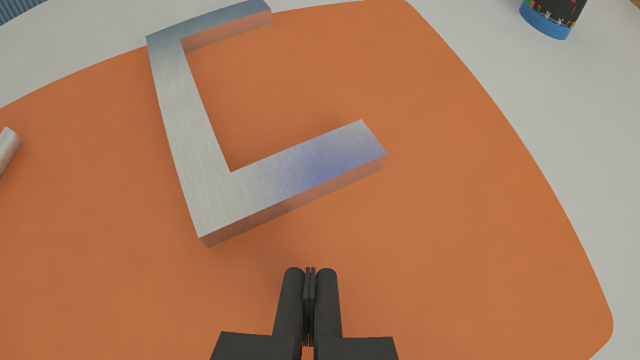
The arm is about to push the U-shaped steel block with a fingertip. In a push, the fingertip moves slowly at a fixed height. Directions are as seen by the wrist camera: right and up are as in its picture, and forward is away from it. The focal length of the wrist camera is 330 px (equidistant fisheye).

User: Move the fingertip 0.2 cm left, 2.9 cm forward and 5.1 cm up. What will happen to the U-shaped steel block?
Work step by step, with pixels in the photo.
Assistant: The push goes from (310, 290) to (306, 155).
In the photo, it goes mostly up.
The center of mass is at (215, 93).
The push's line passes right of the center of mass.
Pushing up, right of the center of mass, turns it counterclockwise.
Answer: It slides, and turns counterclockwise by about 10° (seen from above).
